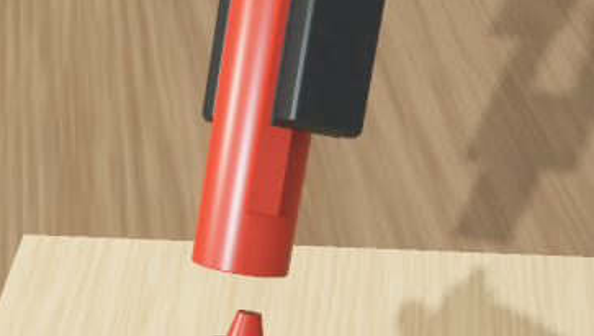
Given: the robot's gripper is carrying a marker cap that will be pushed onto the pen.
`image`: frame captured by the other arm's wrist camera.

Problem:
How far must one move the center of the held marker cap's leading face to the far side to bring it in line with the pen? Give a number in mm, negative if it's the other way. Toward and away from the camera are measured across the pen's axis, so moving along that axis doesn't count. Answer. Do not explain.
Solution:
-2.4
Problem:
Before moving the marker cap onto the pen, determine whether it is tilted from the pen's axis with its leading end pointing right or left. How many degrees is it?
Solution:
0°
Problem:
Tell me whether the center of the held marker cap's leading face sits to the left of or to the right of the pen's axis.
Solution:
Left
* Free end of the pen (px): (249, 312)
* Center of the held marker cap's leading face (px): (239, 268)
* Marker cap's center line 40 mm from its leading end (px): (275, 44)
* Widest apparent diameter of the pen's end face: 25 px
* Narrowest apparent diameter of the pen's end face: 5 px
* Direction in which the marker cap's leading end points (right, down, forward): [-0.16, 0.98, 0.11]
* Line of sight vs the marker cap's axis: 82°
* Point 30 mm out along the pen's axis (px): (276, 145)
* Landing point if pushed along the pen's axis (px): (233, 307)
